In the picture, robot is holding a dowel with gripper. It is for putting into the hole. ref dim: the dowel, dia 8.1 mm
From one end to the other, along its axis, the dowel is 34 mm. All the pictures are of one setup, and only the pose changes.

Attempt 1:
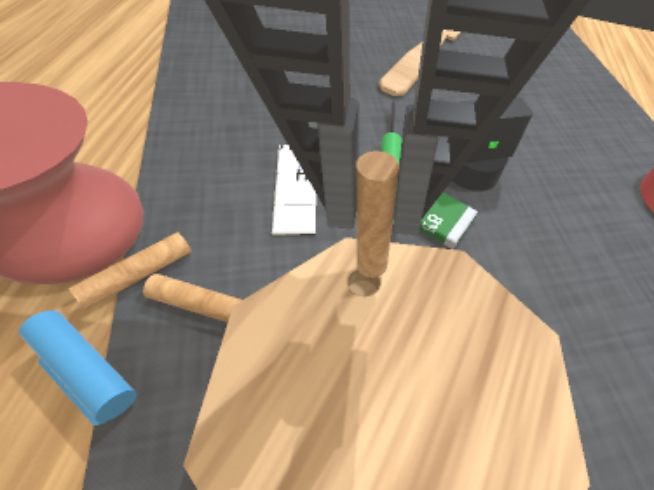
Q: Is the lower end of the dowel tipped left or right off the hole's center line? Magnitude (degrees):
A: 2.5° right

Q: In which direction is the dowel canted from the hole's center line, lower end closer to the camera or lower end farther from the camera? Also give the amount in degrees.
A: 0.3° farther
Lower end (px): (372,264)
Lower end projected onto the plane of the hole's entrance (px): (369,279)
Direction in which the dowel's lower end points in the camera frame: [-0.10, 0.56, 0.82]
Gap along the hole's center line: 7.5 mm

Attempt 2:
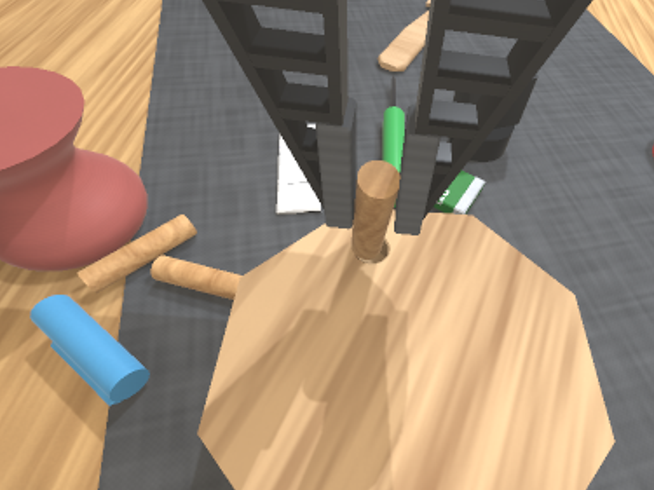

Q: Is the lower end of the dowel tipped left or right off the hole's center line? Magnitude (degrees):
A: 3.4° left

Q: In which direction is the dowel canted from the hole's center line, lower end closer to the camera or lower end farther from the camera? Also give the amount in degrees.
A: 14.2° farther
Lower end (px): (366,245)
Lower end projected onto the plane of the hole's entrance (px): (366,247)
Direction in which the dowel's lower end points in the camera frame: [-0.16, 0.33, 0.93]
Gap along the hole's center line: 1.2 mm

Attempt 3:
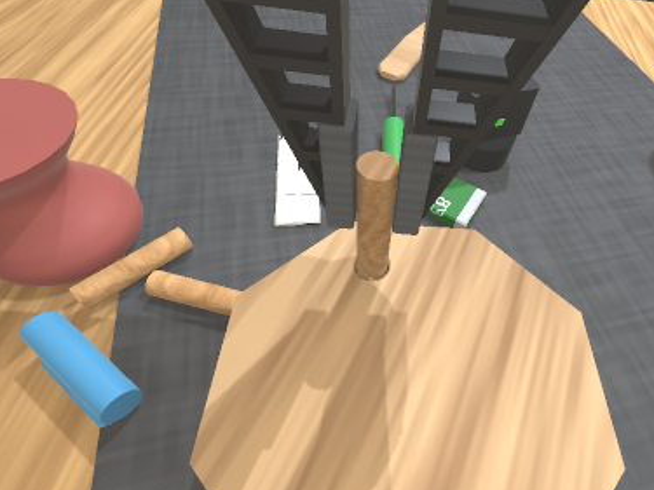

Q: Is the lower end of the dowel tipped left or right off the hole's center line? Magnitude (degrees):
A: 0.0°

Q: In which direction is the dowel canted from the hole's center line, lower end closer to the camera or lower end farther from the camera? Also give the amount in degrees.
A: 0.0°
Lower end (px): (372,264)
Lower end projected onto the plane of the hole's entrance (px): (372,264)
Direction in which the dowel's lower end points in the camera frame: [-0.10, 0.56, 0.82]
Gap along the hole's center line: 0.1 mm

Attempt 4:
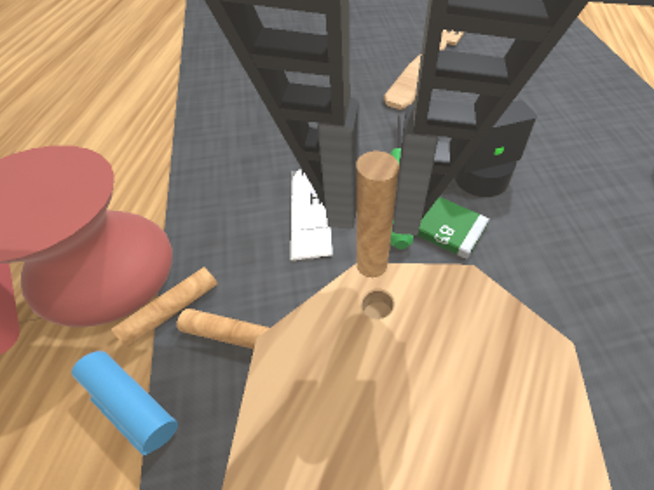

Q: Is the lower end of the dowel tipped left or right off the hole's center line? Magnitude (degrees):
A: 3.5° left

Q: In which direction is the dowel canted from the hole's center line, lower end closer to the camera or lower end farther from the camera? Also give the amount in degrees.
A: 0.4° farther
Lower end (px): (372,264)
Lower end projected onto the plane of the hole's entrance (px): (373,291)
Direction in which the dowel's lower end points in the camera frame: [-0.10, 0.56, 0.82]
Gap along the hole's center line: 14.3 mm

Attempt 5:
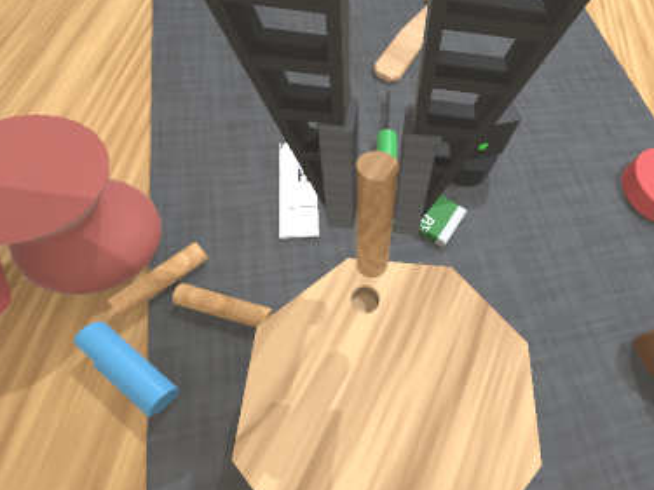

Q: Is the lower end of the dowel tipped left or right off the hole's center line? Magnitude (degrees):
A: 4.2° right

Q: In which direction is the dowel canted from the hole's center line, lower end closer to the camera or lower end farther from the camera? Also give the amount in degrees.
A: 8.7° closer
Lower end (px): (372,264)
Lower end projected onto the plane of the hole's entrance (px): (365,298)
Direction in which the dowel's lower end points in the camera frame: [-0.10, 0.56, 0.82]
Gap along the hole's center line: 27.2 mm

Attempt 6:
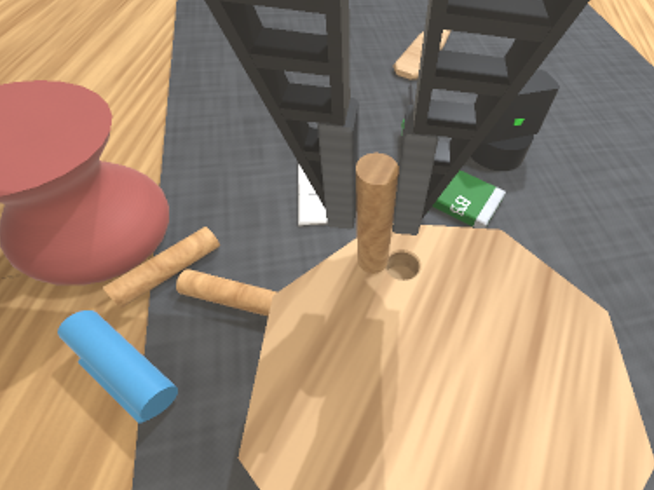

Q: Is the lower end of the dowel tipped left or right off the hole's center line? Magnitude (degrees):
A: 0.1° right

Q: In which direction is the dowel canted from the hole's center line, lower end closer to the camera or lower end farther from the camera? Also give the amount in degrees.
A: 3.2° farther
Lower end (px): (372,259)
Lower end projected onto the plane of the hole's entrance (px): (372,262)
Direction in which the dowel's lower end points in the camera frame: [-0.09, 0.50, 0.86]
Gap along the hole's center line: 1.2 mm

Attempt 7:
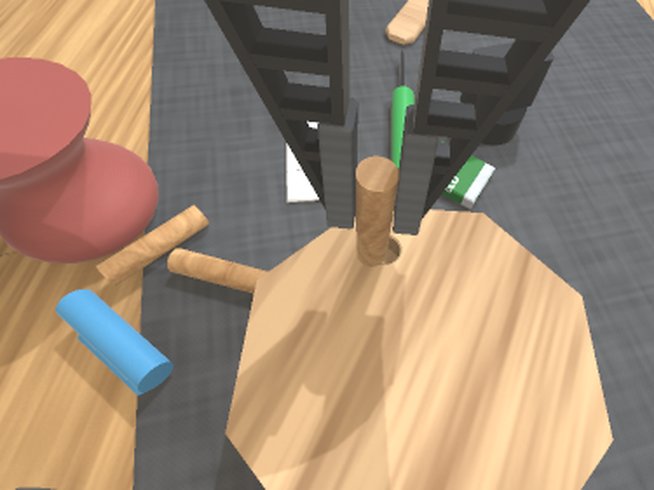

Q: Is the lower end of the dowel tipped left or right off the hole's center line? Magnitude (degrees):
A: 0.8° left

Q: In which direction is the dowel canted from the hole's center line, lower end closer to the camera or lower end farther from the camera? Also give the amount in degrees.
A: 3.0° farther
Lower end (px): (371,252)
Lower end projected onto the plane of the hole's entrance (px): (371,256)
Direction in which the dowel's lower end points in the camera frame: [-0.11, 0.41, 0.90]
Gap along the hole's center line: 2.2 mm

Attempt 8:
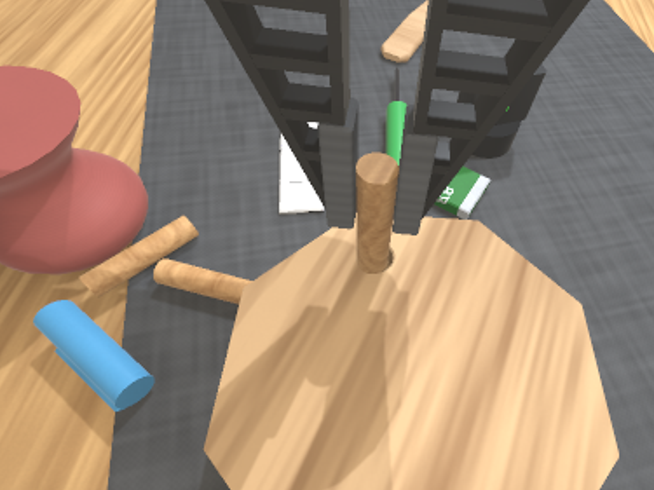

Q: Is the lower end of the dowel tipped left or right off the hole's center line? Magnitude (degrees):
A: 0.0°

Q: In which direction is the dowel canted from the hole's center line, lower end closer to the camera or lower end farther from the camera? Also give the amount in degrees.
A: 0.0°
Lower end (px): (372,260)
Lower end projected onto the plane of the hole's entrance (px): (372,260)
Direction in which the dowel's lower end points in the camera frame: [-0.10, 0.51, 0.85]
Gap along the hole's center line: 0.1 mm
